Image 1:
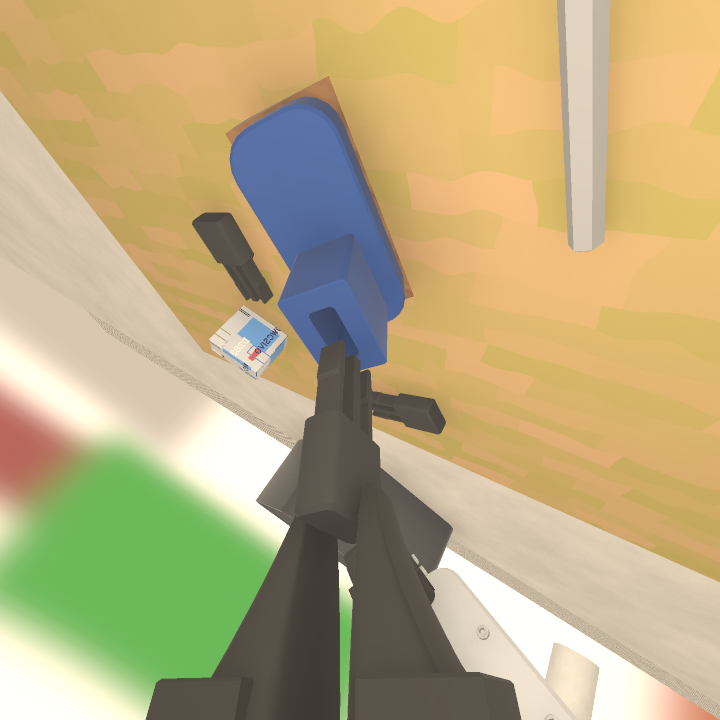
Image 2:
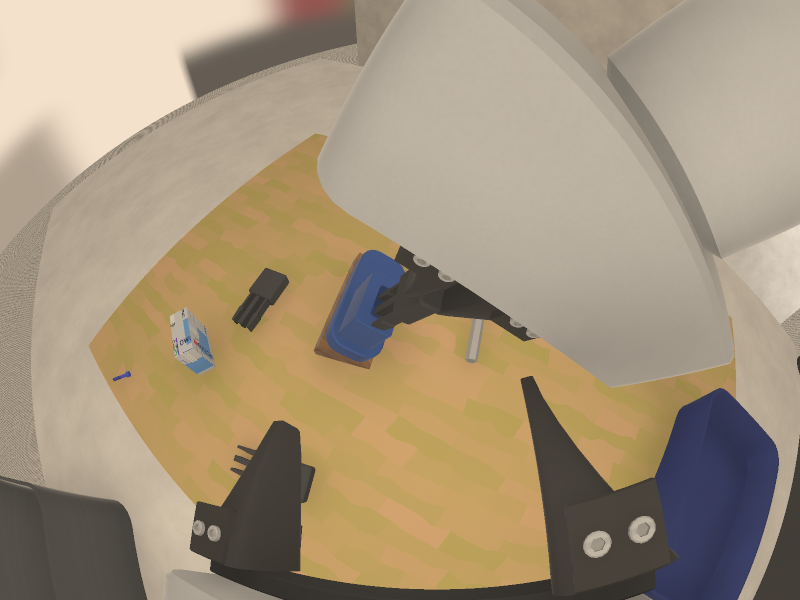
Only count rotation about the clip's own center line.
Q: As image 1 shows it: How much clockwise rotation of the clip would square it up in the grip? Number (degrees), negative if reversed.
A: 7
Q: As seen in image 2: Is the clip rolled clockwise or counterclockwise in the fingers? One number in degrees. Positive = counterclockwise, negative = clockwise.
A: 7
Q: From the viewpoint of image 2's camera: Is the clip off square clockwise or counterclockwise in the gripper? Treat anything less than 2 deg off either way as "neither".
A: counterclockwise
